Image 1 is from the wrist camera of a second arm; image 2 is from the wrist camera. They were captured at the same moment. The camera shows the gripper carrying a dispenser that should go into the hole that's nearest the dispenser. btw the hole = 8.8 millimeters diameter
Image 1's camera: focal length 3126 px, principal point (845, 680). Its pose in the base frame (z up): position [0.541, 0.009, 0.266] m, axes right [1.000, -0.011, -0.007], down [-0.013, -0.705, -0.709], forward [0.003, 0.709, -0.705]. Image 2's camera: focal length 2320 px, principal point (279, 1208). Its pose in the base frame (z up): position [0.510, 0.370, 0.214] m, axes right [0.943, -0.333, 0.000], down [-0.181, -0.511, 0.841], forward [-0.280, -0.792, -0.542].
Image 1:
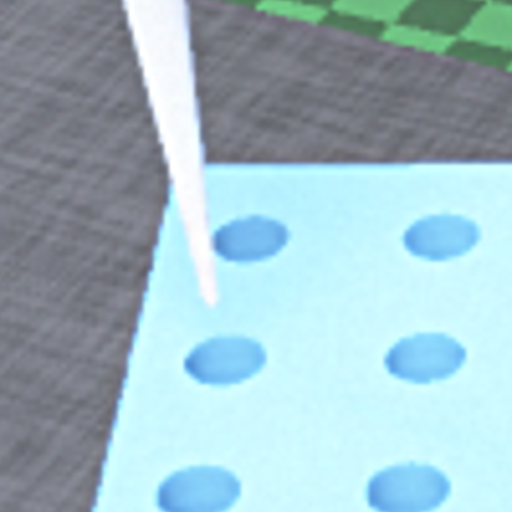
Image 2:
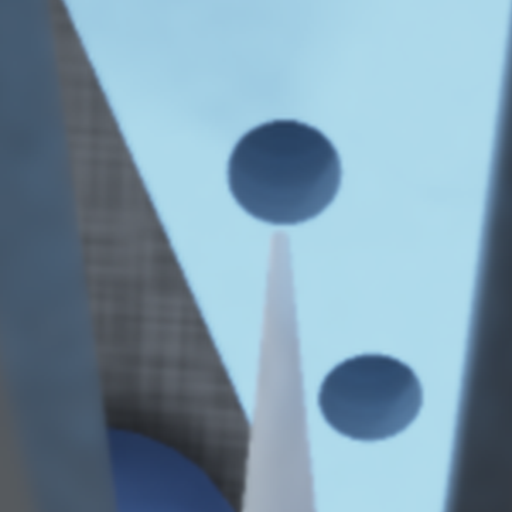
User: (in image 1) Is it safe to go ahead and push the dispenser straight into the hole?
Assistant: Yes. It's lined up and straight, so guide it straight in.
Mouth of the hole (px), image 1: (225, 360)
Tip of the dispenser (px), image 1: (211, 299)
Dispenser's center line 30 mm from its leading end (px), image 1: (166, 58)
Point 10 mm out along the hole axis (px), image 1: (211, 285)
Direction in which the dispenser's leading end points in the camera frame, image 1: [0.01, 0.71, 0.70]
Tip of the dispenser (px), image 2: (279, 238)
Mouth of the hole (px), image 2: (284, 173)
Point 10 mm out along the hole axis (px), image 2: (284, 255)
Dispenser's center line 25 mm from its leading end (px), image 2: (279, 466)
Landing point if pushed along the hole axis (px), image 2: (279, 173)
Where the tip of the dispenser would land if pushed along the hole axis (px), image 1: (222, 359)
